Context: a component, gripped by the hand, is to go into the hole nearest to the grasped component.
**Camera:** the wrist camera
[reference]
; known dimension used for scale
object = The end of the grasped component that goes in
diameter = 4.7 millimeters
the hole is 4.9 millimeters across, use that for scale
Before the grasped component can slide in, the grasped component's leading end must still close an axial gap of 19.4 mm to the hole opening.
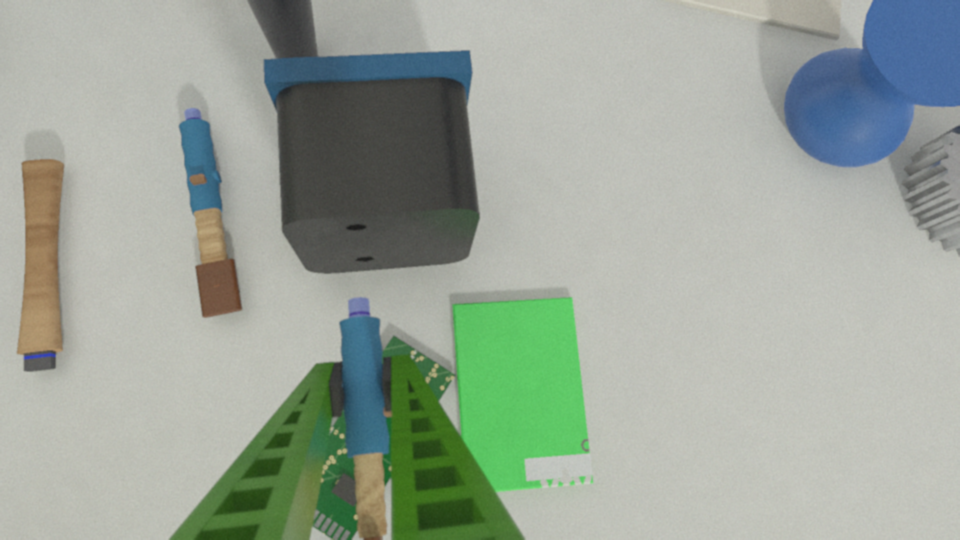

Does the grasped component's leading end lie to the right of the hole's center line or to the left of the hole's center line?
left
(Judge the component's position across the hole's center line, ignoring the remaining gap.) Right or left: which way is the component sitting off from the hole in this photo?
left
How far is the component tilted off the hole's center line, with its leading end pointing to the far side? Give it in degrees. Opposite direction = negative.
4
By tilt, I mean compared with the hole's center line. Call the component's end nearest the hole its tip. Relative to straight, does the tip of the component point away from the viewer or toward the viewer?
away
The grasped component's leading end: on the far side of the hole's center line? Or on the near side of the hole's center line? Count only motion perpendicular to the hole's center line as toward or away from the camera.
near side
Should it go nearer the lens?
No
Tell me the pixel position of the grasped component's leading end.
(358, 300)
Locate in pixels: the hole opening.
(356, 227)
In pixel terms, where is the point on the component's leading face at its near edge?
(358, 297)
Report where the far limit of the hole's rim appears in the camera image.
(356, 230)
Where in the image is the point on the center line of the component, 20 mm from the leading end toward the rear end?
(364, 390)
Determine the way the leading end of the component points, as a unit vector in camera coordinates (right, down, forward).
[-0.11, -0.95, 0.30]
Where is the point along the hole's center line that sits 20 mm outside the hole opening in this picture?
(361, 309)
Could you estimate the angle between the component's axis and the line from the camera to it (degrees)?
74
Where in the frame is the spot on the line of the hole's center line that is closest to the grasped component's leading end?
(361, 307)
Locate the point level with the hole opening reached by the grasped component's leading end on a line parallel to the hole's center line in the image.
(352, 216)
